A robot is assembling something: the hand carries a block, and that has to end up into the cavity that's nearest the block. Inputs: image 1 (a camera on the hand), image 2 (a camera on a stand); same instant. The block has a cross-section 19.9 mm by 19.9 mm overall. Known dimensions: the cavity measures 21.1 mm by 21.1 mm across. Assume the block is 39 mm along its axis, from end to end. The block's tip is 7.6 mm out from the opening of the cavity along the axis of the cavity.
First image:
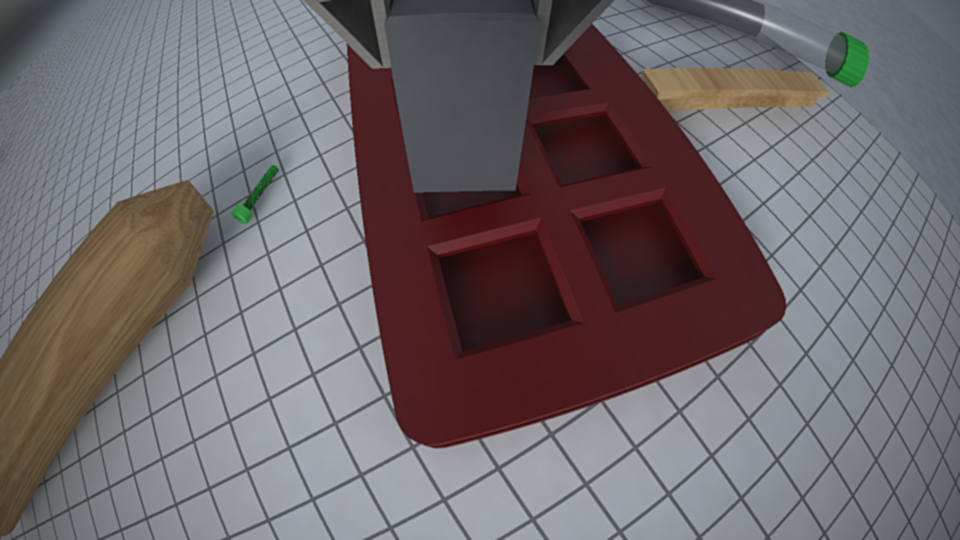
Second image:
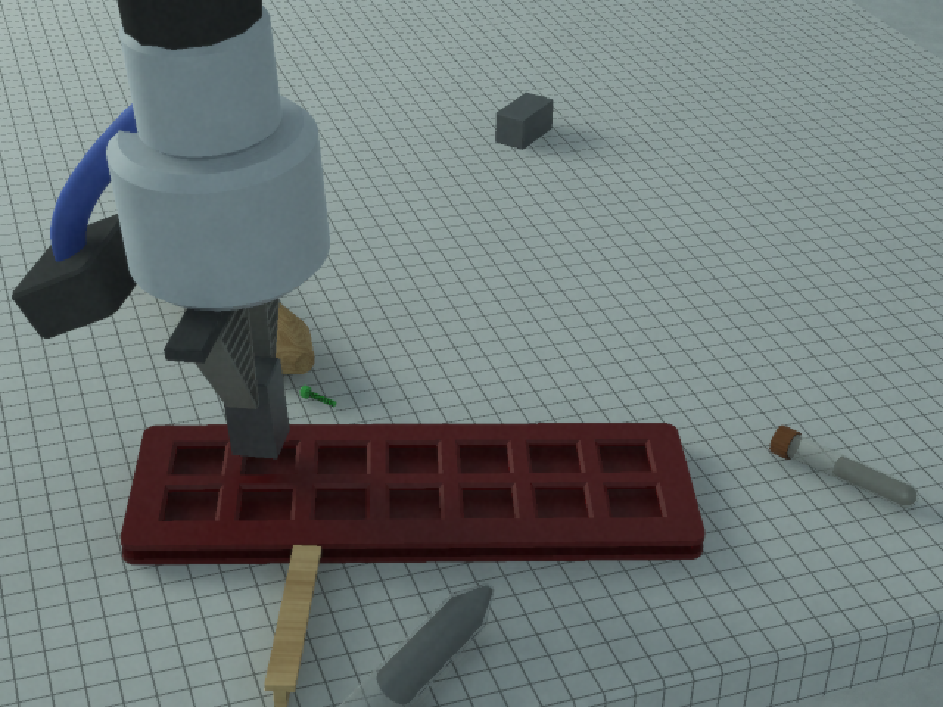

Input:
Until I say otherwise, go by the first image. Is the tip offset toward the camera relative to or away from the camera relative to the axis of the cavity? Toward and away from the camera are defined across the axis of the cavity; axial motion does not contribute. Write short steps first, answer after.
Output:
The first image: tip at [464, 155], cavity at [463, 166]
The second image: tip at [261, 443], cavity at [270, 457]
Let g be the gap along the axis, d the offset away from the first image's camera, and s the offset to the right in the first image
s ≈ 0.4 mm
In the first image it looks 2.5 mm out along the axis: 0.67 g + 0.74 d = 2.5
In the second image it looks 6.3 mm out along the axis: 0.8 g - 0.14 d - 0.58 s = 6.3
Solving: g = 7.6 mm, d = -3.5 mm
So: Toward

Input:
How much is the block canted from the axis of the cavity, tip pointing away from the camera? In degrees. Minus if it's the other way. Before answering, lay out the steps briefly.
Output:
Tip at [464, 155]
30 mm back along its center line: [462, 34]
If it were straight, that would be at [447, 30]
The difference has a component of 5.2 px toward the camera
At about 2.97 px/mm, that's 5.2 / 2.97 = 1.8 mm
Its tail end leans asin(1.8 / 30) = 3° that way, so its tip points away from the camera
So: 3

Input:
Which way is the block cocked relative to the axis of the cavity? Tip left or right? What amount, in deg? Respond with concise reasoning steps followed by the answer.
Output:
Tip at [464, 155]
30 mm back along its center line: [462, 34]
If it were straight, that would be at [447, 30]
The difference has a component of 13.3 px right
At about 6.33 px/mm, that's 13.3 / 6.33 = 2.1 mm
Its tail end leans asin(2.1 / 30) = 4° that way, so its tip points left
So: 4 degrees left

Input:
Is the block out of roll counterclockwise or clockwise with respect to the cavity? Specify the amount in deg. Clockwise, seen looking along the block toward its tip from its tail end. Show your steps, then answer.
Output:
Across its tip, its midline runs from [420, 156] to [507, 154]
Matched to the cavity, that would run from [420, 163] to [505, 147]
So it's rolled about 13° clockwise
So: 13 degrees clockwise
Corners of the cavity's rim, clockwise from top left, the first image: [411, 147], [494, 127], [521, 190], [427, 213]
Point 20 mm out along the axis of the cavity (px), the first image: [454, 99]
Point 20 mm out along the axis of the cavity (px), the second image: [268, 419]
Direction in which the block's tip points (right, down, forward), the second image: [0.04, 0.80, 0.59]
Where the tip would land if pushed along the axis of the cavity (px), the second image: [262, 457]
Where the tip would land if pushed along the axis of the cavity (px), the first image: [466, 178]
